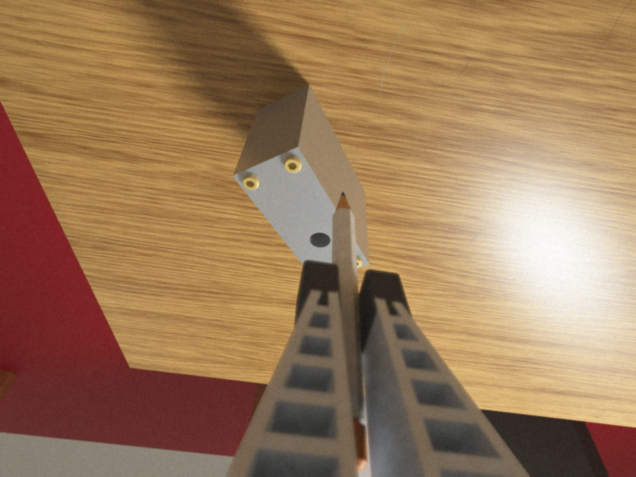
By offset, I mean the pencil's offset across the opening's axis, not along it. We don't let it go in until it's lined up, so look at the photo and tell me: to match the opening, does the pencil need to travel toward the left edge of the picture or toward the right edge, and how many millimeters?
Toward the left edge, 8.6 mm
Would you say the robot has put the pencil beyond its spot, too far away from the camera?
No
